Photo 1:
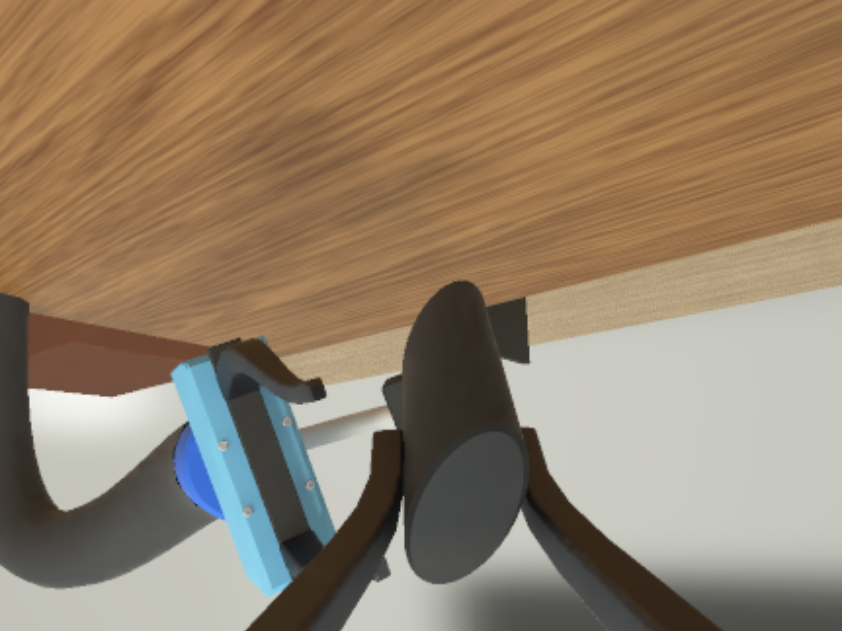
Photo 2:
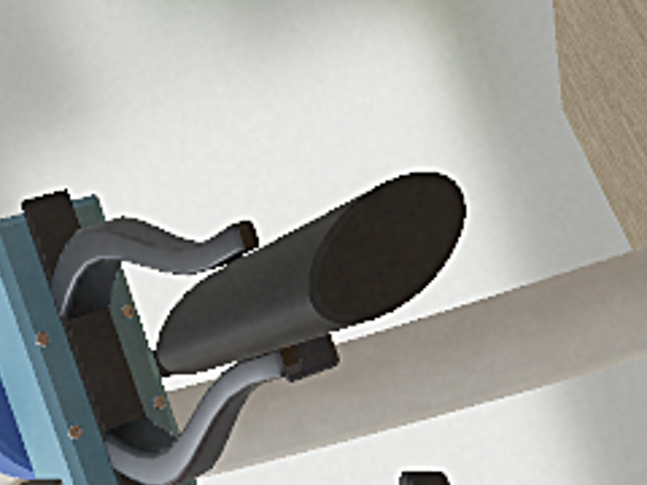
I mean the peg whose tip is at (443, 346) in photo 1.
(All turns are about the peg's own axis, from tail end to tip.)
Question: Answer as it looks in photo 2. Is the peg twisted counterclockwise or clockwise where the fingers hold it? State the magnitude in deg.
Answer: 18.3 degrees counterclockwise

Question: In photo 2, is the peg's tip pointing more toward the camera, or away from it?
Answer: toward
